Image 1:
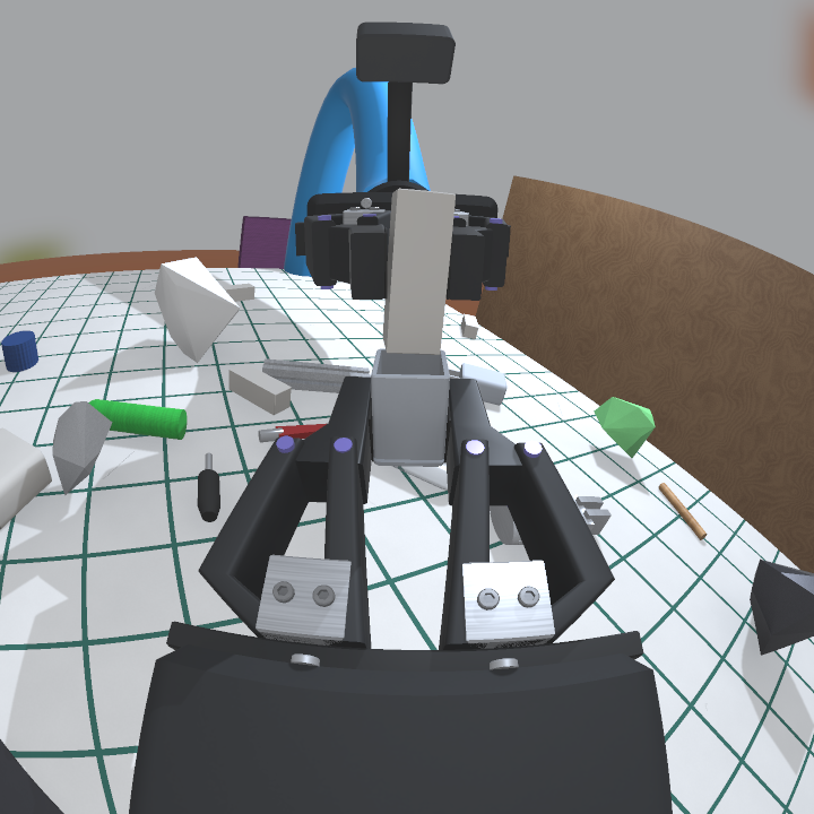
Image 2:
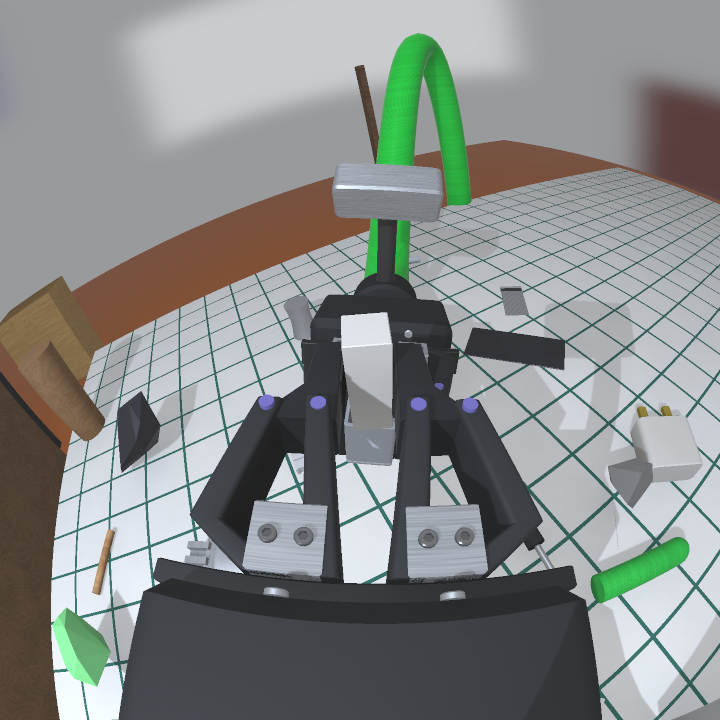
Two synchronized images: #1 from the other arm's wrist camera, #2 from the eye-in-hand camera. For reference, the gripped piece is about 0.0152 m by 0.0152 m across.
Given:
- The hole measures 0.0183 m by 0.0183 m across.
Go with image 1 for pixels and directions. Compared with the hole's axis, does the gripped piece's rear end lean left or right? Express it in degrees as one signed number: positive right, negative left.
3.5
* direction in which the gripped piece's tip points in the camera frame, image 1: [-0.07, 0.90, 0.42]
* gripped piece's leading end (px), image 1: [409, 346]
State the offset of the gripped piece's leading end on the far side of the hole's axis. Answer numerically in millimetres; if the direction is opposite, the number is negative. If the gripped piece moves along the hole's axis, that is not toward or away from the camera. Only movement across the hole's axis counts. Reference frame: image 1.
5.7
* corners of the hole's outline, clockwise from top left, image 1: [381, 350], [440, 351], [444, 375], [376, 374]
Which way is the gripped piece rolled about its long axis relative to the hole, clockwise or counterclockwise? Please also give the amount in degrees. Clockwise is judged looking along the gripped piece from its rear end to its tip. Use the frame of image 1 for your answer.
counterclockwise, 8.0°
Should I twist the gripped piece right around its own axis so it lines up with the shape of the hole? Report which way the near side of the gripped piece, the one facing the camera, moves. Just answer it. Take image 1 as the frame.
no
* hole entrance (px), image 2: [372, 407]
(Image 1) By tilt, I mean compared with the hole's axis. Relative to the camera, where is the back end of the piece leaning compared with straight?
Away from the camera
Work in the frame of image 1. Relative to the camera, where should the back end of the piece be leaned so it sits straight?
Toward the camera
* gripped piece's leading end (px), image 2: [371, 413]
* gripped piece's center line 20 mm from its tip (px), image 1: [415, 279]
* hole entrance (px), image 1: [410, 361]
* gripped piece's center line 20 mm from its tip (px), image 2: [369, 381]
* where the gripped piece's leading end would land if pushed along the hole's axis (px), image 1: [409, 354]
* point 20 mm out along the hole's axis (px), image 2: [373, 372]
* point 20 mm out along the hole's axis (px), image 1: [411, 293]
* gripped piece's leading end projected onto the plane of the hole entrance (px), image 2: [371, 417]
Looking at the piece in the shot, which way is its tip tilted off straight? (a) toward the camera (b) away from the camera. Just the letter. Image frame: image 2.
b
